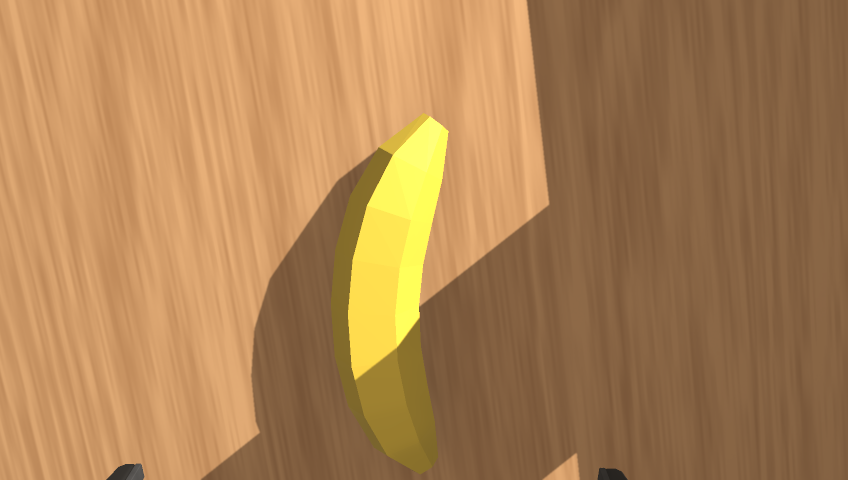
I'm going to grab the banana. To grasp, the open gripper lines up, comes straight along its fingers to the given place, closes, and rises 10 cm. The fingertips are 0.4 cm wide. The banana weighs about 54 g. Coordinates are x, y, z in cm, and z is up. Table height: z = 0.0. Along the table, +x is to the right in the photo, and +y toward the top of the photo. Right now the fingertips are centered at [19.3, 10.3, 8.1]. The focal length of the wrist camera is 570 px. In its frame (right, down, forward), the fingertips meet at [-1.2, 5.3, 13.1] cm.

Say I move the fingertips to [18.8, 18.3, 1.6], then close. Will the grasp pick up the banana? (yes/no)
no

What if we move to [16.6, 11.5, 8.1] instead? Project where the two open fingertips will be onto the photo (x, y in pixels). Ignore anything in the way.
[21, 422] and [481, 426]
